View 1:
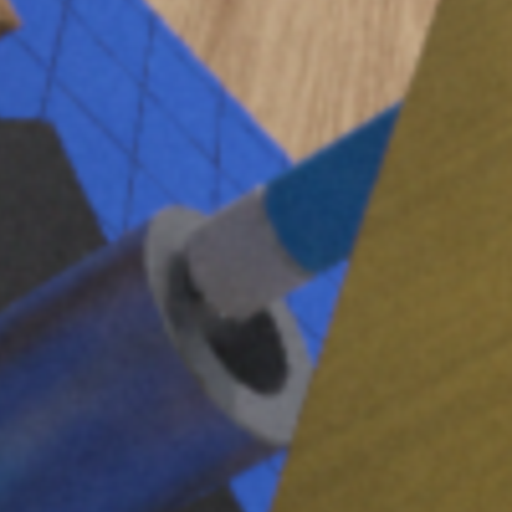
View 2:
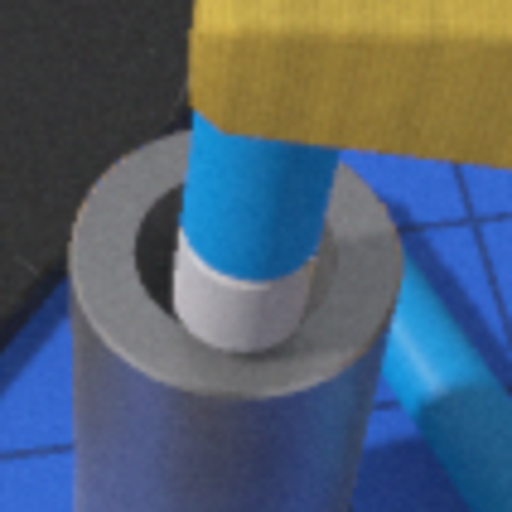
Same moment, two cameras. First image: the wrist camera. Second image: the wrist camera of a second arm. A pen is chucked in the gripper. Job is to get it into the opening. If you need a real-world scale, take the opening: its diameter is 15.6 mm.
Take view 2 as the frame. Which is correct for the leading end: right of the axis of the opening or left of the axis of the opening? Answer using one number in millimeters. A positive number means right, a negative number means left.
1

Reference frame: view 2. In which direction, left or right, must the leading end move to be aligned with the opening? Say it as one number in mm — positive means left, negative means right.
1

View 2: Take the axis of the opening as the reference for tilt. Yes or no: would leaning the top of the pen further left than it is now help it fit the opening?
yes

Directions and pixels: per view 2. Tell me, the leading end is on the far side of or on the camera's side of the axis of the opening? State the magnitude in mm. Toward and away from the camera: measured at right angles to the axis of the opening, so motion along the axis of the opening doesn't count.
camera's side, 5 mm

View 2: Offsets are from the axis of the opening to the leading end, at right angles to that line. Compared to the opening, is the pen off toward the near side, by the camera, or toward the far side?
Toward the near side, 5 mm.
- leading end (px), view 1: [211, 276]
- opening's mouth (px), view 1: [237, 322]
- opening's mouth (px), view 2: [236, 252]
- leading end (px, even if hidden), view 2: [237, 302]
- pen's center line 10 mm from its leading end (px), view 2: [251, 224]
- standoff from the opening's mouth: 1 mm
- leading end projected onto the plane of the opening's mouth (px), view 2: [236, 311]
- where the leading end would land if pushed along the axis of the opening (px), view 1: [202, 282]

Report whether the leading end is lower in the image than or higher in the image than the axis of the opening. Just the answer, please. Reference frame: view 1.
higher

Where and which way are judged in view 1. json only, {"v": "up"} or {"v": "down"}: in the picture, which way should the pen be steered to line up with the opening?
{"v": "down"}
